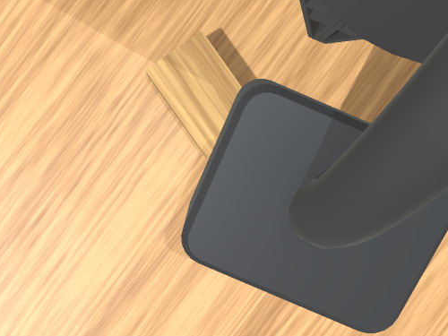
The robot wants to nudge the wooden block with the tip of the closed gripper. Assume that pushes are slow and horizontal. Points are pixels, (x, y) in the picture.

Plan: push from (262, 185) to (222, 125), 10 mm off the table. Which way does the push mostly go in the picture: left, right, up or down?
up

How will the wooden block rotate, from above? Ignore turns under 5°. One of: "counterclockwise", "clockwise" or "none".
none
